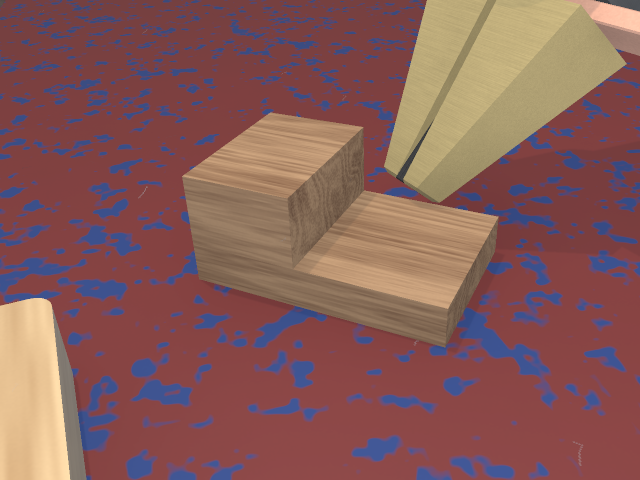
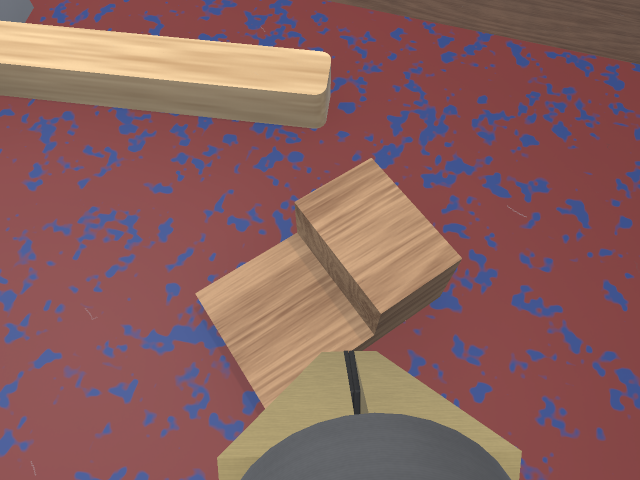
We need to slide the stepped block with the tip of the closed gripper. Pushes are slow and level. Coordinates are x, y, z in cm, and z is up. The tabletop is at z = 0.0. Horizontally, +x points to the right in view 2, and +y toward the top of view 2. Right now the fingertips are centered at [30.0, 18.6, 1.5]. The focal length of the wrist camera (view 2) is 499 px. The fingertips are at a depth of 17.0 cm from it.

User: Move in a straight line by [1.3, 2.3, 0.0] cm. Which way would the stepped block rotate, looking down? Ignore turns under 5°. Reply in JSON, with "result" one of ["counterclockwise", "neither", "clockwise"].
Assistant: {"result": "counterclockwise"}

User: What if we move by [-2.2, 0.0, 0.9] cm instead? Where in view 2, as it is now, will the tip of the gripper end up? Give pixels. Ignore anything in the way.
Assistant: [282, 360]
